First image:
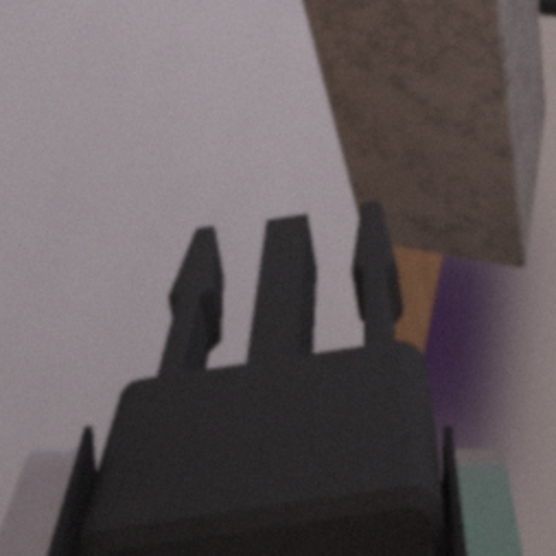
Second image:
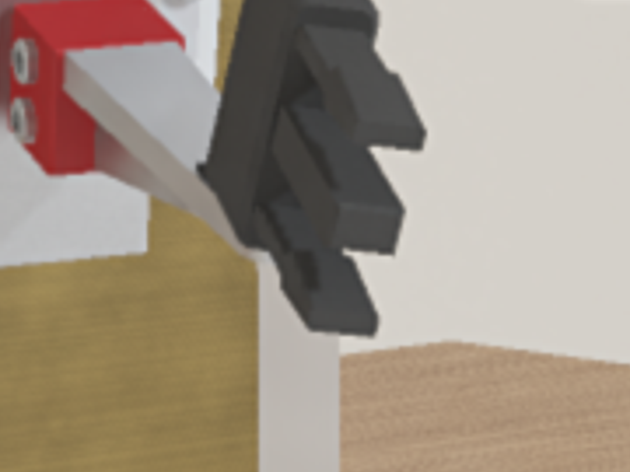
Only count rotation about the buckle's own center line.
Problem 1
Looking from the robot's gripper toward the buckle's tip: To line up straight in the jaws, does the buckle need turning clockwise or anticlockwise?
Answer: clockwise
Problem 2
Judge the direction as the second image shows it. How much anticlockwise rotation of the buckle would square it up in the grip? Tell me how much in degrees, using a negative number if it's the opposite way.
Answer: 9.1
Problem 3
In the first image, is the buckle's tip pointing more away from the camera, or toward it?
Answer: away
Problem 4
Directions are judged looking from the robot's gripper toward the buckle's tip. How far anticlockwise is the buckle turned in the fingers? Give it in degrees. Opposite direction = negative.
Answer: 9.1
